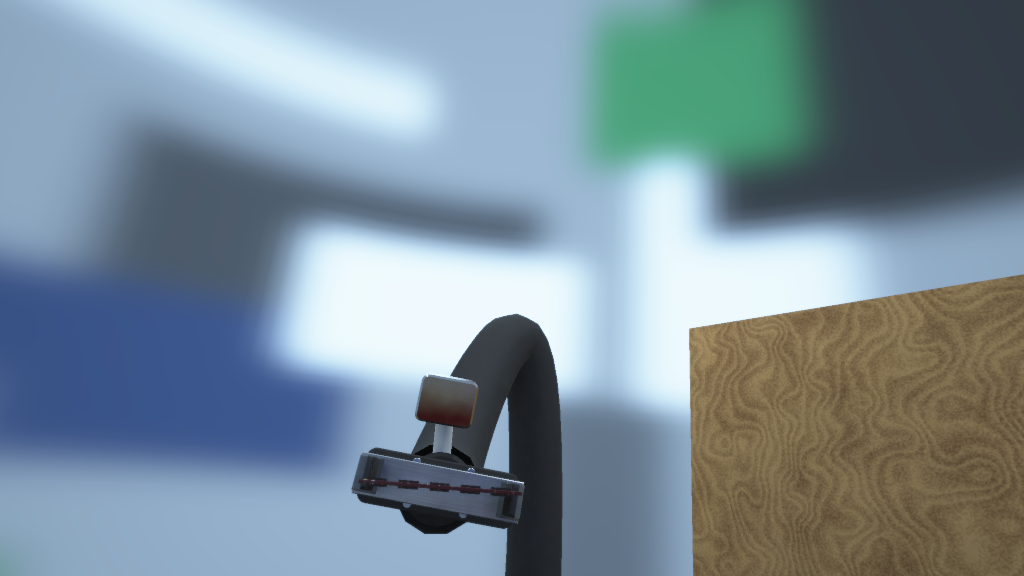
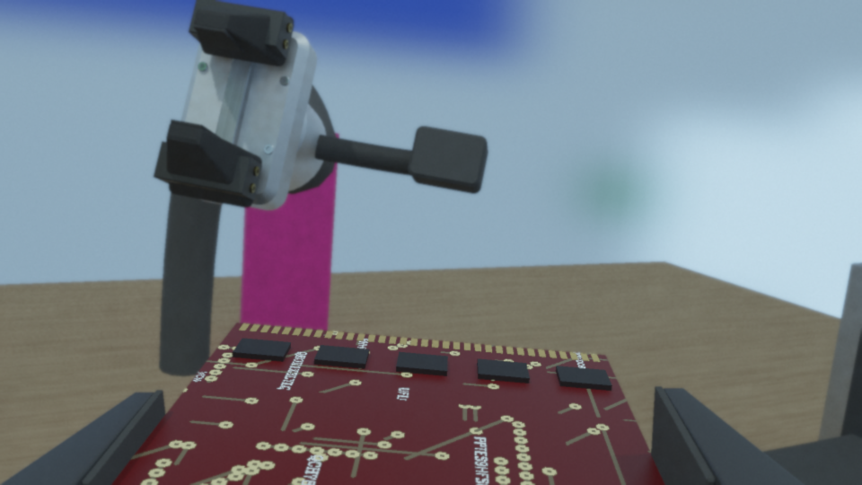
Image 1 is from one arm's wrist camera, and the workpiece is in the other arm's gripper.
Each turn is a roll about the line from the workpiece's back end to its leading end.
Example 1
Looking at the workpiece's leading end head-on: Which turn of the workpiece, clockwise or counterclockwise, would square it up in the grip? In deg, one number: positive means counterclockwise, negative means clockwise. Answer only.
-6
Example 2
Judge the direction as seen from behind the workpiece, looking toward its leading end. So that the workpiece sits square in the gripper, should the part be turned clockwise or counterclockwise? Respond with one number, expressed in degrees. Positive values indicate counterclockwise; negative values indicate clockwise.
6
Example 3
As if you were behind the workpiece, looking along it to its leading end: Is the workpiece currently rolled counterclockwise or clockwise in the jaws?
Clockwise
